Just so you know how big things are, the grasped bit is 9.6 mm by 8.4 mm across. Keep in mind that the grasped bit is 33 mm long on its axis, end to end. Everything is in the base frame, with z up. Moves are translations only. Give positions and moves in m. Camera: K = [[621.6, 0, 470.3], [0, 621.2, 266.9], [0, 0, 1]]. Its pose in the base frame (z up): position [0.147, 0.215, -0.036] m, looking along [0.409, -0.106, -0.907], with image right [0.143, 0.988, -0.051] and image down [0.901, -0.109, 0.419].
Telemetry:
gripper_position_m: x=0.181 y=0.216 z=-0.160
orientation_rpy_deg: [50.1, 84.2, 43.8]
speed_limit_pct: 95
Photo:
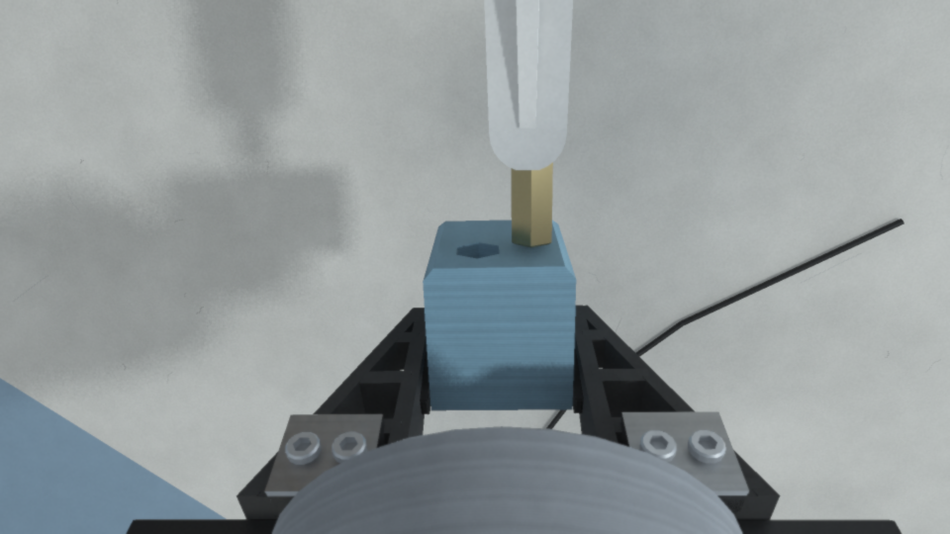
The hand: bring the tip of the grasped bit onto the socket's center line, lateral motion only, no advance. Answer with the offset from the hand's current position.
x=-0.001 y=-0.012 z=0.000
